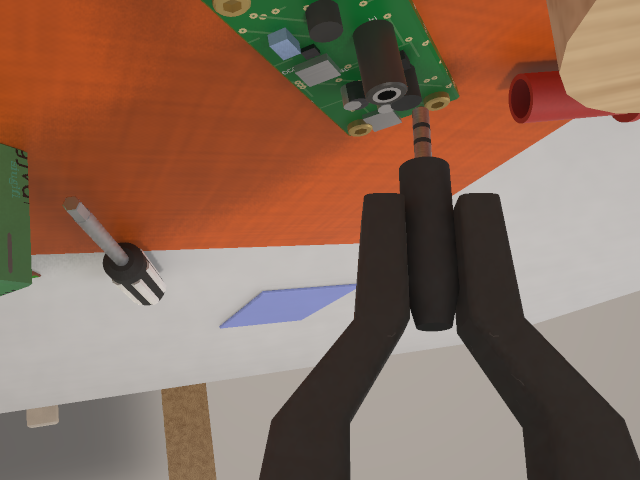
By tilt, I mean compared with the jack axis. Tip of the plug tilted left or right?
Right
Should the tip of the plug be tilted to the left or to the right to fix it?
The tip should be tilted to the left.
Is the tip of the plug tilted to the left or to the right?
The tip is tilted to the right.
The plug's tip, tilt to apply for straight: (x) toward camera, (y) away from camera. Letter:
x
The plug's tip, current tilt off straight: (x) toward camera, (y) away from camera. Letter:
y
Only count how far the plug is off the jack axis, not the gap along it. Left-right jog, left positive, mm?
6.0 mm
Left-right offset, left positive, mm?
-6.0 mm
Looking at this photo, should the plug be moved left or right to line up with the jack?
It should be moved left.
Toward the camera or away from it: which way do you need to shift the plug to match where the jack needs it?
Toward
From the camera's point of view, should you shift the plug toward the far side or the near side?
The near side
